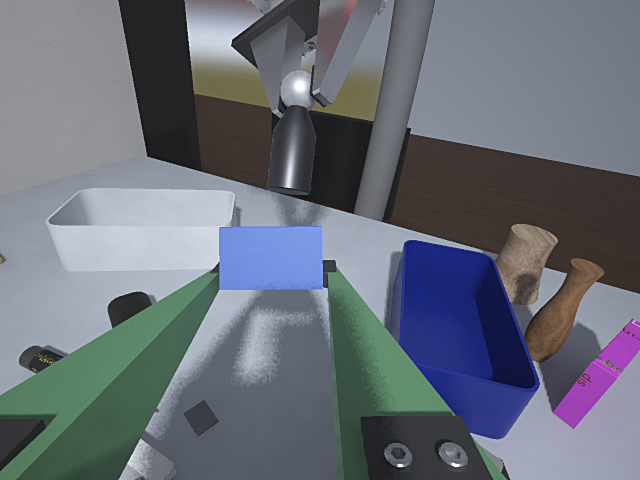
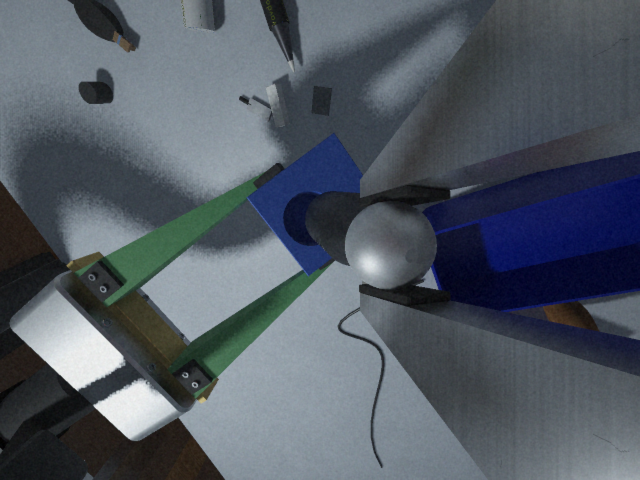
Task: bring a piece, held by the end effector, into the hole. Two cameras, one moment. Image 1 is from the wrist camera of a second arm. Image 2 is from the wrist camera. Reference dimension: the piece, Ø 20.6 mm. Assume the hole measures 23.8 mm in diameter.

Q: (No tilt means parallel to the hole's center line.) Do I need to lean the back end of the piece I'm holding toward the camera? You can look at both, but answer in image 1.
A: No.

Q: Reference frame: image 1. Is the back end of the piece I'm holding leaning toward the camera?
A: Yes.

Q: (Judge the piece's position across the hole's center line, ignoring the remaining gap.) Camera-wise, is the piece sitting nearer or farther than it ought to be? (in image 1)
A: farther

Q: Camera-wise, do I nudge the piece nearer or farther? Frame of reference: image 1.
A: nearer

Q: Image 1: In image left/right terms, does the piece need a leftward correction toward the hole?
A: Yes

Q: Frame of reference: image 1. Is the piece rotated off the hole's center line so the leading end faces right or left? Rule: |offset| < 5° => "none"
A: Left
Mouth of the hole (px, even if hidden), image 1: (279, 227)
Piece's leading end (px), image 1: (288, 191)
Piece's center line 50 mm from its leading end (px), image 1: (300, 86)
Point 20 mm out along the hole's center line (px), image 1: (279, 184)
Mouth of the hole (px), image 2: (310, 218)
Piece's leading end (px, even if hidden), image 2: (332, 219)
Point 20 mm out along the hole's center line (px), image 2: (317, 218)
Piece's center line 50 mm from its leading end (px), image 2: (394, 247)
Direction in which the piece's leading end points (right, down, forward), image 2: [-0.22, -0.21, 0.95]
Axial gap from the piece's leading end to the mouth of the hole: 17 mm
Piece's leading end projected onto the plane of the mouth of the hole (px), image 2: (324, 218)
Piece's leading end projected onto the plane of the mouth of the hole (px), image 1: (288, 228)

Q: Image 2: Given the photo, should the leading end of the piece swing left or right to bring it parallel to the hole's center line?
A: Right

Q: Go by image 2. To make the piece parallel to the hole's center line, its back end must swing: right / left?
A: Left

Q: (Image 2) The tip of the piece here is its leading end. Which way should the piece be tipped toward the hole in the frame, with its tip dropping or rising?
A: dropping

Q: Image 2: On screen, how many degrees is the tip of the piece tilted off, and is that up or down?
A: 6.3°, up
